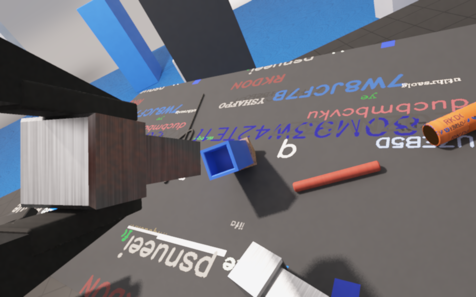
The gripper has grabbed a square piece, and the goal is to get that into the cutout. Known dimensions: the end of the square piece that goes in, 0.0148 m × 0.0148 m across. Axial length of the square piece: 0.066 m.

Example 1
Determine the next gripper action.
Tilt the square piece's tail end 4 deg down in the image, pivoting on its tip. Roll it 18 deg counterclockwise, as seen from its tail end. Move the square piece 4.7 mm down in the image and 0.9 mm closer to the camera. Then slide it straight in.
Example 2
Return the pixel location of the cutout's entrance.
x=218, y=160
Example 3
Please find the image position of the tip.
x=185, y=158
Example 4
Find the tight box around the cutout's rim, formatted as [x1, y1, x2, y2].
[204, 145, 234, 176]
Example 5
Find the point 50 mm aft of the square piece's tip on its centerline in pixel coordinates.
x=104, y=160
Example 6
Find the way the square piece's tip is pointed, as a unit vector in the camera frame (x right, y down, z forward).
[0.26, 0.02, 0.97]
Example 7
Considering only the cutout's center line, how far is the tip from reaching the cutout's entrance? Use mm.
45.5 mm
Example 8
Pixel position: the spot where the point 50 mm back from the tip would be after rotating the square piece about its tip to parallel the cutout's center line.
x=110, y=171
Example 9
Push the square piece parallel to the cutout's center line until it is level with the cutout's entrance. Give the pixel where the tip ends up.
x=215, y=153
